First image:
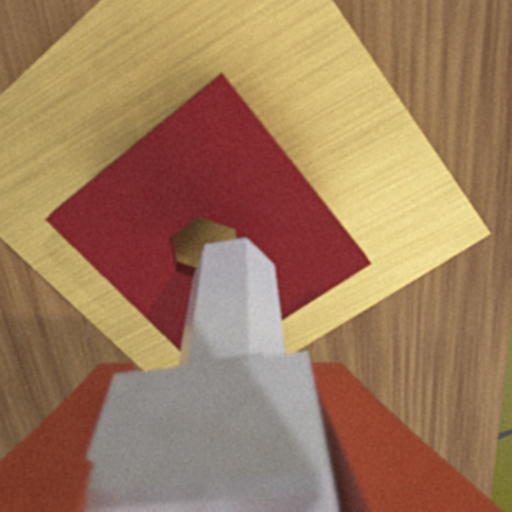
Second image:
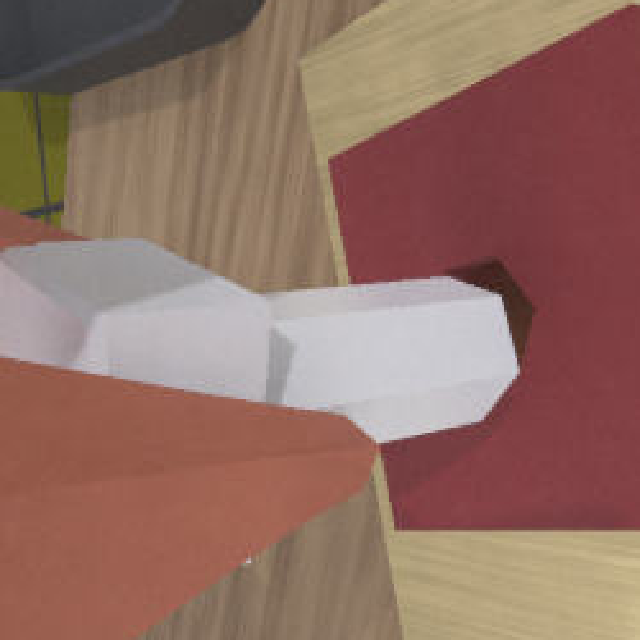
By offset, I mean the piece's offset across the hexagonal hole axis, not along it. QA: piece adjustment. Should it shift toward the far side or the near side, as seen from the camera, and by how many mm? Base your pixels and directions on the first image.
Far side, 0.7 mm

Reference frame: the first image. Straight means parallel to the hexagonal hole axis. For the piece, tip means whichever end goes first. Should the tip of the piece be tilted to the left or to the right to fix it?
The tip should be tilted to the left.

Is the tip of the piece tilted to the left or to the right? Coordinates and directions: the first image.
The tip is tilted to the right.

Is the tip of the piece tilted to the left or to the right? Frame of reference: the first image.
The tip is tilted to the right.

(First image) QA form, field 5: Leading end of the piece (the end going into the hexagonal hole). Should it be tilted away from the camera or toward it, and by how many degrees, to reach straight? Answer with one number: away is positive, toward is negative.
2°

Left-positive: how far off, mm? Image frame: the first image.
-6.0 mm
